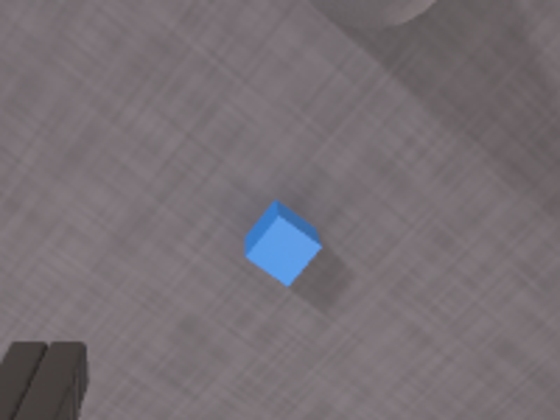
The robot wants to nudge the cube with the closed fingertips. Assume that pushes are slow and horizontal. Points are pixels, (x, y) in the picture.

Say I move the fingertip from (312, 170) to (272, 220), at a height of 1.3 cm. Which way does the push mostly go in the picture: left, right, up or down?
down

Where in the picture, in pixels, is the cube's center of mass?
(281, 242)

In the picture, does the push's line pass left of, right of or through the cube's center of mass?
Left of it

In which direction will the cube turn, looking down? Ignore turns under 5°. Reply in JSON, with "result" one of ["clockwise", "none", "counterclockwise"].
{"result": "counterclockwise"}
